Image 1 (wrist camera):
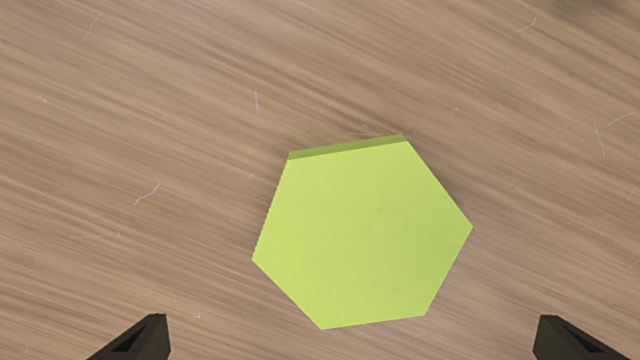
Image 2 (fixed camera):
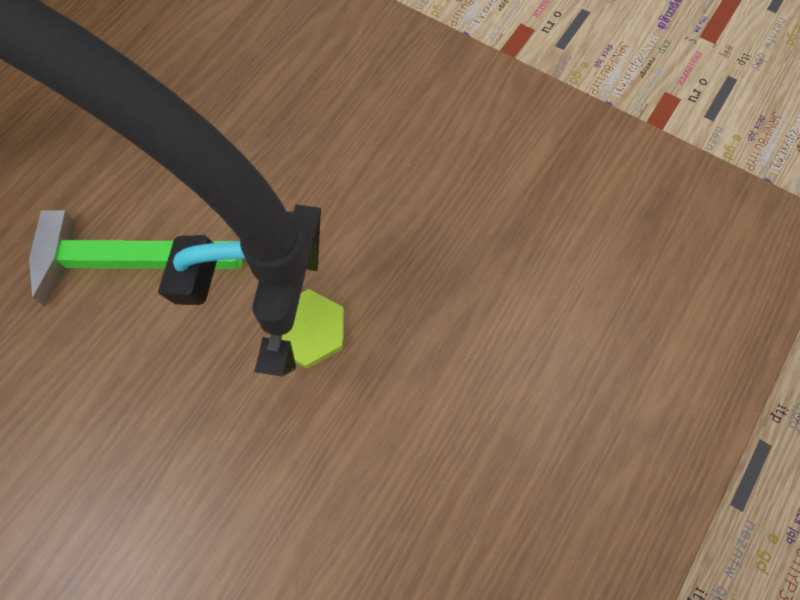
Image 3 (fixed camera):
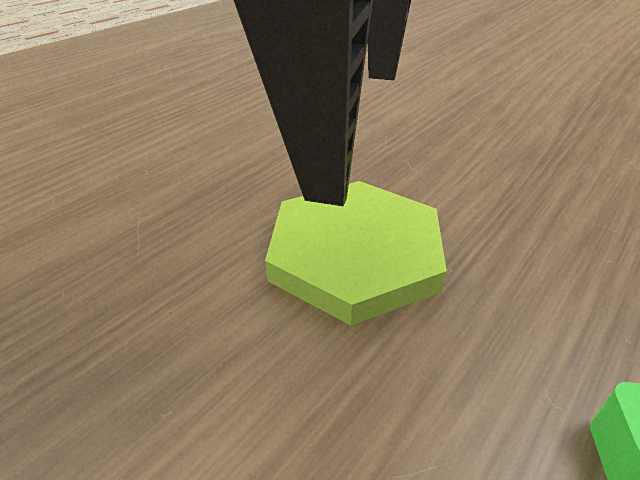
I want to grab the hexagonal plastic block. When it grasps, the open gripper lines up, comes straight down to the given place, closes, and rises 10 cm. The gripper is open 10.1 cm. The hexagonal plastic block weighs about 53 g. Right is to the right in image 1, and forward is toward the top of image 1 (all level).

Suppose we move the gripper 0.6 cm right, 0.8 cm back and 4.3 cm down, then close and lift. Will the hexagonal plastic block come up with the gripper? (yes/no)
no

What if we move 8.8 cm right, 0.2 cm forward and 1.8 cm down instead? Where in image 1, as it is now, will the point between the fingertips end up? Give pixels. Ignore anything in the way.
[626, 287]

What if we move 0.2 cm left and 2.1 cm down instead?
[340, 288]

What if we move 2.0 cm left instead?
[280, 334]

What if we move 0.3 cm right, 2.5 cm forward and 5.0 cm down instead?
[350, 186]

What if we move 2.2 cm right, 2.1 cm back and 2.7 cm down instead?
[406, 327]

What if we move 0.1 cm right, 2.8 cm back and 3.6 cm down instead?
[344, 327]

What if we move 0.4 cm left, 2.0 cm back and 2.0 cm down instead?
[335, 342]
